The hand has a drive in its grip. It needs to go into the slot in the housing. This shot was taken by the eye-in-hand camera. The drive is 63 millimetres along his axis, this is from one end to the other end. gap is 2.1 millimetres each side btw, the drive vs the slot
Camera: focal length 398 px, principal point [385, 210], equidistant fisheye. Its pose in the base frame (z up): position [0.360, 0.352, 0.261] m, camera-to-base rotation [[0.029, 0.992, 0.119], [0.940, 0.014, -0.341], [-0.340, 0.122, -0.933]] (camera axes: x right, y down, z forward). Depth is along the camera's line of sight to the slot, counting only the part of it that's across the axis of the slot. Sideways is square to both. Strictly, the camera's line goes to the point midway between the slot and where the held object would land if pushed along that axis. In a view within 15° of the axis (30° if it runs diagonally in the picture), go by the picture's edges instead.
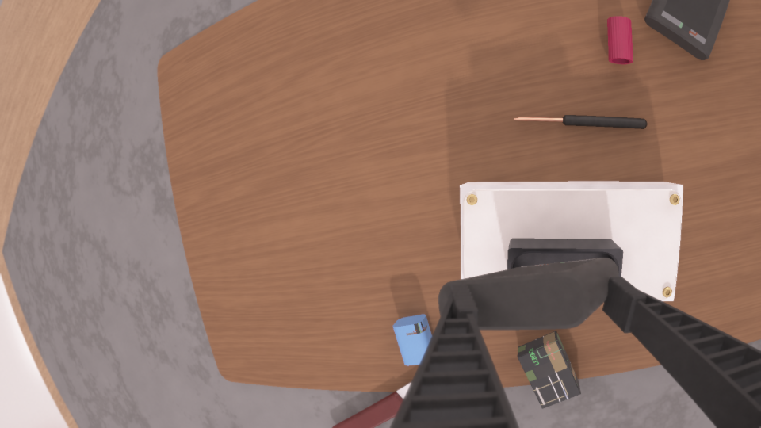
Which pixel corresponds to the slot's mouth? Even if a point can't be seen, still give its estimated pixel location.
[565, 273]
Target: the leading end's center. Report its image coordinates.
[563, 280]
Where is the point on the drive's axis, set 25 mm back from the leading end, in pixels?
[546, 287]
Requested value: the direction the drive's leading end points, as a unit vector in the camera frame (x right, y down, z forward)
[0.66, 0.04, 0.75]
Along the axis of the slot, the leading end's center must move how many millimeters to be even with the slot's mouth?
25.9 mm
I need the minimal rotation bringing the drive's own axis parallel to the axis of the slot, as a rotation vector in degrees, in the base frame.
[-22, 9, 0]
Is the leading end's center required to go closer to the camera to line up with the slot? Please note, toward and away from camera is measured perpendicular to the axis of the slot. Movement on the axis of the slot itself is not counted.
no
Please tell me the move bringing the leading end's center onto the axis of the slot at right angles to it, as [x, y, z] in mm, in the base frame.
[4.3, 3.4, 0.0]
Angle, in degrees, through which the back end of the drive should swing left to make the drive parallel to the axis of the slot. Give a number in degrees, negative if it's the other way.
-17
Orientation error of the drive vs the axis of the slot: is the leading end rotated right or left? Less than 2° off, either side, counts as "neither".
right
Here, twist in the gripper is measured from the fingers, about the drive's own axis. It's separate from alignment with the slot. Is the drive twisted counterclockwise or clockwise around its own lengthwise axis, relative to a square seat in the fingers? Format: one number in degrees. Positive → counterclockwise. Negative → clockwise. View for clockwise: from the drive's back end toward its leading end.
+7
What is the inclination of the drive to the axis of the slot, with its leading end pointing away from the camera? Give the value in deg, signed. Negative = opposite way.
+16
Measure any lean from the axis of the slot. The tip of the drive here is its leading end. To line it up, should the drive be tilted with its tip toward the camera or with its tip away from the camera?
Tilt it 16° with its tip toward the camera.
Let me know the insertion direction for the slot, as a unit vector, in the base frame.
[0.00, 0.00, -1.00]
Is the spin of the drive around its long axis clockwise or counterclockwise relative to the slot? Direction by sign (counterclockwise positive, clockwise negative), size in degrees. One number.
+10
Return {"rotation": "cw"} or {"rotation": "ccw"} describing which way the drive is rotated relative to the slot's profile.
{"rotation": "ccw"}
